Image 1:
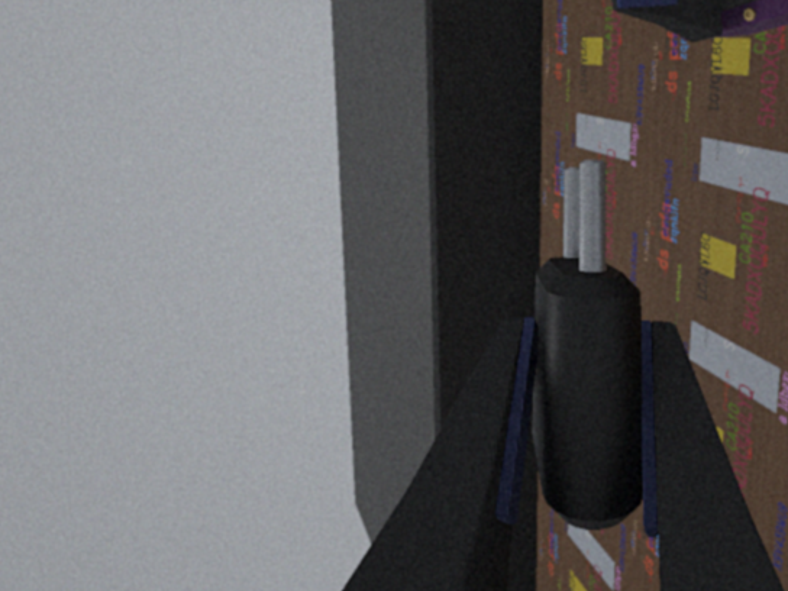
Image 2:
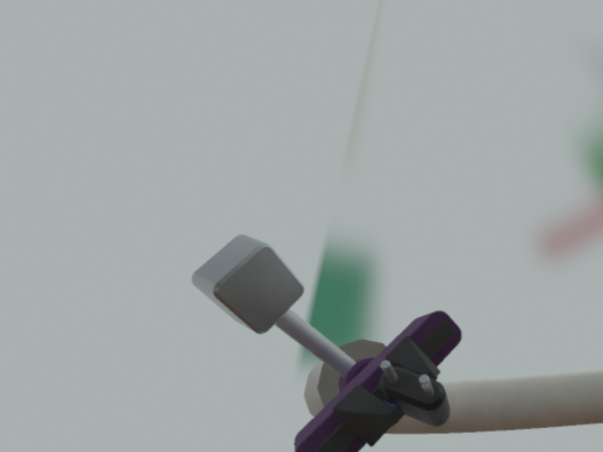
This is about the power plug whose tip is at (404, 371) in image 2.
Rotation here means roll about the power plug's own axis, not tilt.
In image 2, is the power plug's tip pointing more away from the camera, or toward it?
Toward
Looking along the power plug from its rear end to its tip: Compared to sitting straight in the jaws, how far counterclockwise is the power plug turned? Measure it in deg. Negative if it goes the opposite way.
-18
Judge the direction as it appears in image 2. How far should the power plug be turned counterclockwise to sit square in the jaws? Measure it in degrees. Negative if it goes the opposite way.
-18
